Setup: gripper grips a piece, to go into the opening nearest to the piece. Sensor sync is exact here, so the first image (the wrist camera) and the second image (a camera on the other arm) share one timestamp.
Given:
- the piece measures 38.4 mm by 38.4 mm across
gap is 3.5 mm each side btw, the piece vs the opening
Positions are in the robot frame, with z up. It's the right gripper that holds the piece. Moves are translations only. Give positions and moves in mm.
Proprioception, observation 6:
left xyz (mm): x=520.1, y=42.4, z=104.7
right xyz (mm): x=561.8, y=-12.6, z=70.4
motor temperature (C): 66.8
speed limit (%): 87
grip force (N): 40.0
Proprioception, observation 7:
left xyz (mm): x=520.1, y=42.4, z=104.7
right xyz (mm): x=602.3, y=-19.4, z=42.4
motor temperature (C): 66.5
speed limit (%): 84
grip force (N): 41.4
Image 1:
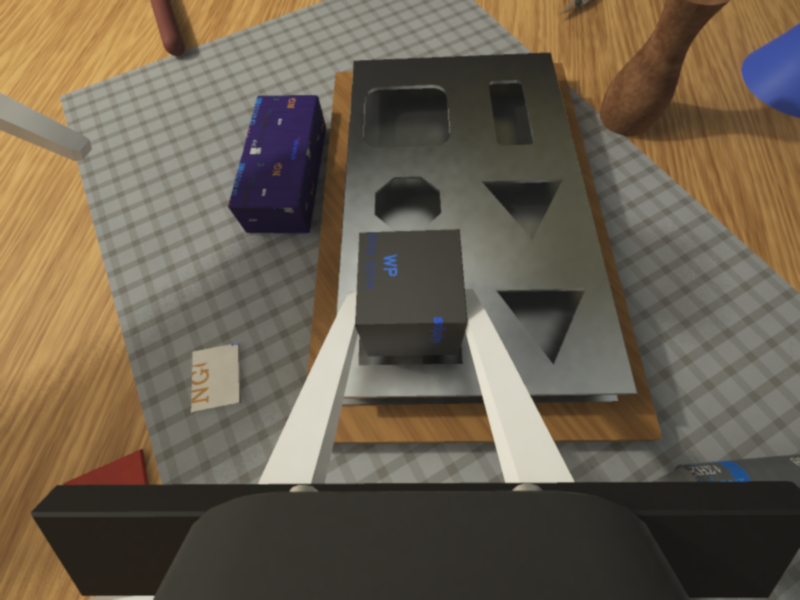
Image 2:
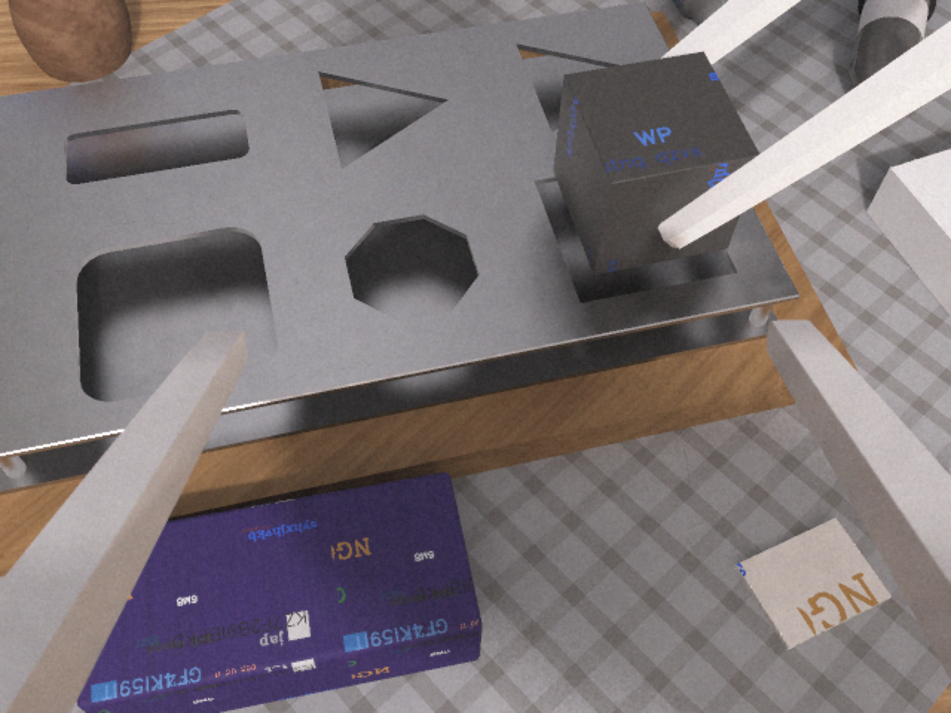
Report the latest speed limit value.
84%
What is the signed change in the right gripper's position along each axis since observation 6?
x=40.5, y=-6.8, z=-28.0
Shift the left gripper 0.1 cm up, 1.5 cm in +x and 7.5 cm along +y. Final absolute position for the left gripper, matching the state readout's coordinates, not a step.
x=535.1, y=117.4, z=105.7
